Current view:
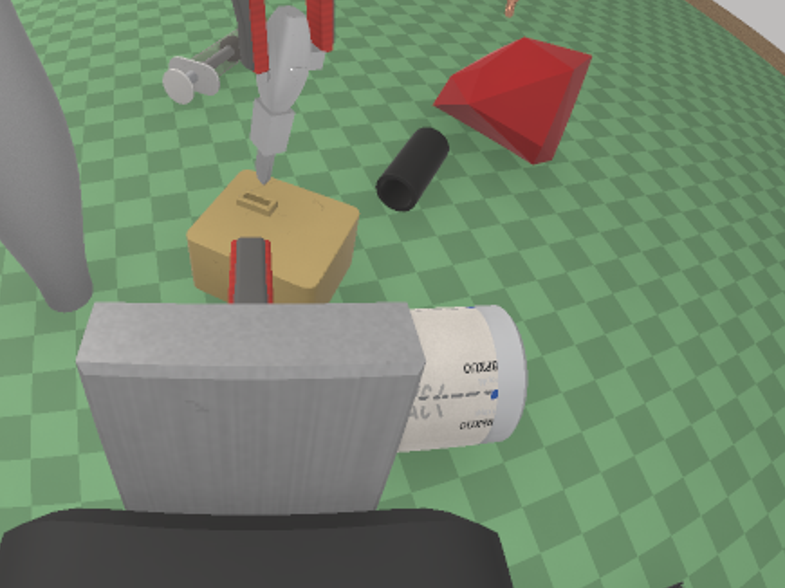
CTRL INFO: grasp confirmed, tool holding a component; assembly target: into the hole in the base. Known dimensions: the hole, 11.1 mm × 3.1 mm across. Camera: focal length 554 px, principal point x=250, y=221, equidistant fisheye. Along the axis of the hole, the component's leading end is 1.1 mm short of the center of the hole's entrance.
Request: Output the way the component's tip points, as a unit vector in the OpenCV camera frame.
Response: [-0.12, 0.71, 0.69]

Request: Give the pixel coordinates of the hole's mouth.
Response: x=257, y=198

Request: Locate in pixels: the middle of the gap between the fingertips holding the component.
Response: x=289, y=56

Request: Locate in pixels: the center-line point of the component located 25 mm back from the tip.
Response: x=269, y=131

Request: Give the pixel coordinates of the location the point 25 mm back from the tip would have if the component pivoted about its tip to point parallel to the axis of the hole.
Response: x=260, y=131

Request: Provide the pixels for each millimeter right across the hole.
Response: 2.5

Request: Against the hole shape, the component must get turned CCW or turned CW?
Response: CCW

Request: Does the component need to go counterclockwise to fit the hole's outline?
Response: Yes

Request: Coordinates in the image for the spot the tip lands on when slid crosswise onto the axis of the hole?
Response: x=257, y=196

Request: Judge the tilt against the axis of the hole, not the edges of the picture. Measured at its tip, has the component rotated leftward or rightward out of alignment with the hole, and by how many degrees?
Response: Leftward, 8°

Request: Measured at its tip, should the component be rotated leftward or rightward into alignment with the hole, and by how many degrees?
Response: Rightward, 8°

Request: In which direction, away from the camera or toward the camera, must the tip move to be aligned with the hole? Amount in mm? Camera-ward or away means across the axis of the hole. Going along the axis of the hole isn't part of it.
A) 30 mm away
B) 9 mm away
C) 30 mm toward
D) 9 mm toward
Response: D

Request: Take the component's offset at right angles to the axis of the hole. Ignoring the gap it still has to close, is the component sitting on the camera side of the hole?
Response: No

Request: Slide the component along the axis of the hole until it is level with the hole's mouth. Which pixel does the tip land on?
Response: x=260, y=183

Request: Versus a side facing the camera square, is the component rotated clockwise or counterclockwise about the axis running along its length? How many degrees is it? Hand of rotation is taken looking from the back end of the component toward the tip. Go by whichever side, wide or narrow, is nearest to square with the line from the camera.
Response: counterclockwise, 36°

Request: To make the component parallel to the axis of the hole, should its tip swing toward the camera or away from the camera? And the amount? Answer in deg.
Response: away, 1°

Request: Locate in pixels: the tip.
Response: x=260, y=181
